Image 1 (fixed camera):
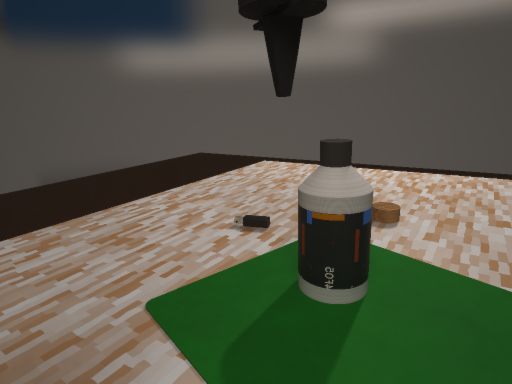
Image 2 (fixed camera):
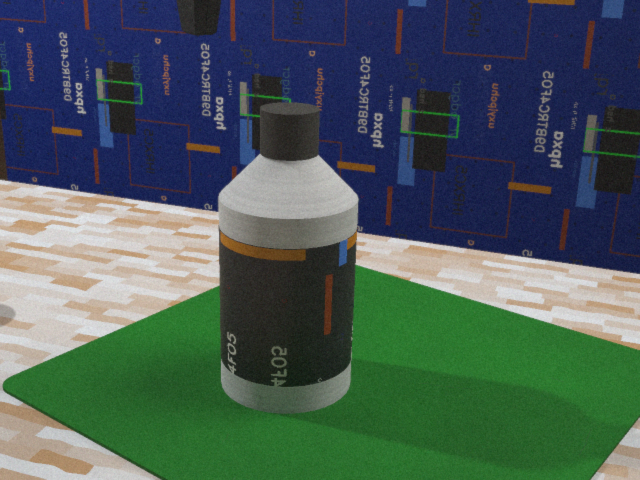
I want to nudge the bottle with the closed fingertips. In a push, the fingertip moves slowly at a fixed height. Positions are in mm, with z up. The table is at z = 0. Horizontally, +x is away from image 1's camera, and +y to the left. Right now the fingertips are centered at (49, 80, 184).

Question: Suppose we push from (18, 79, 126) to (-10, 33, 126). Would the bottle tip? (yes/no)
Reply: yes
